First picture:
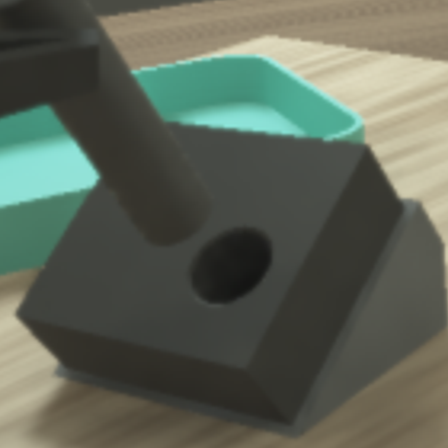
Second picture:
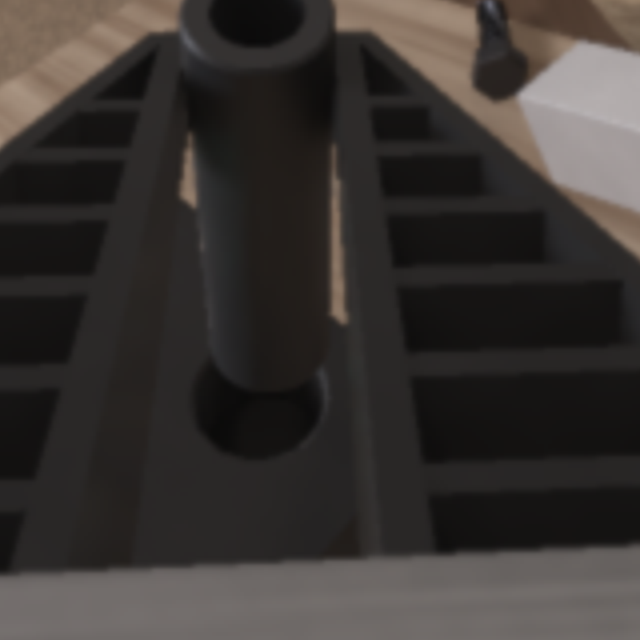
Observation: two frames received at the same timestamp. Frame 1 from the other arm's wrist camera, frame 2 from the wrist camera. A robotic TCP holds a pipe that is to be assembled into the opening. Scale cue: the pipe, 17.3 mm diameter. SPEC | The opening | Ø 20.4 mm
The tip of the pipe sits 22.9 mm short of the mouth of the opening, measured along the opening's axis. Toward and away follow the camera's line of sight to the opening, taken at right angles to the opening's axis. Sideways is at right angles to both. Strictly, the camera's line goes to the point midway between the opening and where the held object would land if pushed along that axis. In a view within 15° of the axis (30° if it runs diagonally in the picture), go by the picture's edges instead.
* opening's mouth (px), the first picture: (229, 265)
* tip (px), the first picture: (176, 214)
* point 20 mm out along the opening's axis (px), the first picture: (189, 211)
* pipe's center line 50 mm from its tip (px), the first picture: (65, 51)
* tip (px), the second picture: (270, 338)
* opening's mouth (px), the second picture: (259, 397)
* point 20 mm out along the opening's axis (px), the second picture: (256, 336)
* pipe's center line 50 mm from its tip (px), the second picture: (262, 127)
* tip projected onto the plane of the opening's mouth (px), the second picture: (273, 408)
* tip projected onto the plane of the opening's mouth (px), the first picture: (223, 276)
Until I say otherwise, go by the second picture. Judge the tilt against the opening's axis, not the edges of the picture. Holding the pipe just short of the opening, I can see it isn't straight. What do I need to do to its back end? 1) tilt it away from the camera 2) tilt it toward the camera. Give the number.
2
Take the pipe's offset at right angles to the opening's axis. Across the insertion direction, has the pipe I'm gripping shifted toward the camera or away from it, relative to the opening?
It has shifted toward the camera.
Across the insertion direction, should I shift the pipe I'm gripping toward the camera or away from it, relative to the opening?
I should shift it away from the camera.
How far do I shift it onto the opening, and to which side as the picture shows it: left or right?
2 mm to the left
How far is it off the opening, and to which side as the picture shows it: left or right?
2 mm to the right
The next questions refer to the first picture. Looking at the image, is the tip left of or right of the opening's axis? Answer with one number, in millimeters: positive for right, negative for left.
-3
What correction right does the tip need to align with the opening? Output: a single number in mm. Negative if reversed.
3
